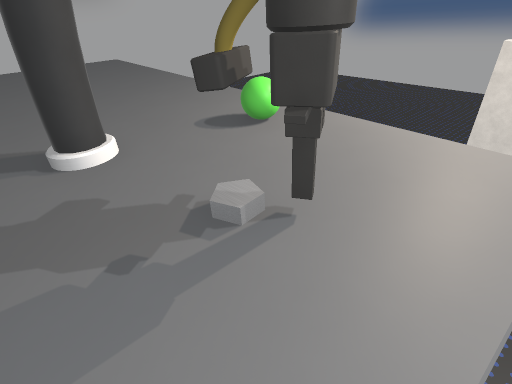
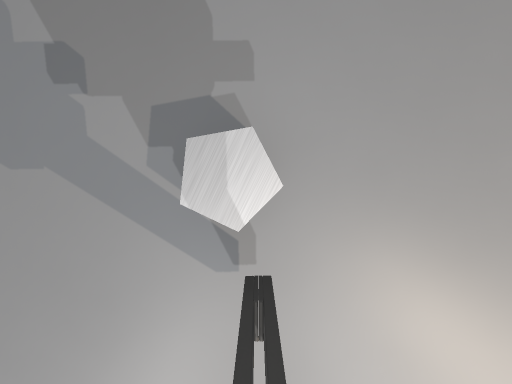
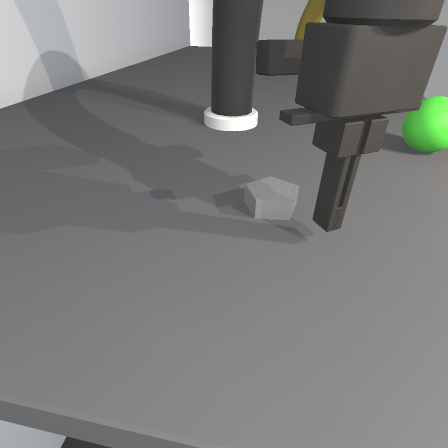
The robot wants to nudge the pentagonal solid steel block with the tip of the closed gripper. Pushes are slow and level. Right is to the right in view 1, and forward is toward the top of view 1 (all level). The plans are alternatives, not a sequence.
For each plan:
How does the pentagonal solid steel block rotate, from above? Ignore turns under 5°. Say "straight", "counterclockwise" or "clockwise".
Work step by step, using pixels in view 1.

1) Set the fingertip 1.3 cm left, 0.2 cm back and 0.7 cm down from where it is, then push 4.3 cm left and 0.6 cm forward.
Center of mass: (237, 200)
Path: (289, 202) to (244, 201)
The line of the push goes through the center of mass.
That leaves almost no lever to turn it.
Answer: straight

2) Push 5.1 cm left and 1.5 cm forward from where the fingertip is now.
Center of mass: (237, 200)
Path: (302, 195) to (250, 189)
Looking along the push, its line passes 1.4 cm right of the center of mass.
Pushing on the right turns it counterclockwise.
Answer: counterclockwise

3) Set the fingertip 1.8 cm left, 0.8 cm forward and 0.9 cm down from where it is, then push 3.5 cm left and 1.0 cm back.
Center of mass: (237, 200)
Path: (283, 199) to (247, 206)
Looking along the push, its line passes 0.9 cm left of the center of mass.
Pushing on the left turns it clockwise.
Answer: clockwise

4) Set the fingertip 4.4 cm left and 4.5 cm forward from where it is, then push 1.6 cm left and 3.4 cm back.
Center of mass: (237, 200)
Path: (257, 174) to (241, 191)
The line of the push goes through the center of mass.
That leaves almost no lever to turn it.
Answer: straight

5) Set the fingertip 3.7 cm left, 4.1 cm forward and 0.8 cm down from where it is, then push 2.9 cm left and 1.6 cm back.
Center of mass: (237, 200)
Path: (263, 182) to (236, 191)
Looking along the push, its line passes 1.9 cm right of the center of mass.
Pushing on the right turns it counterclockwise.
Answer: counterclockwise
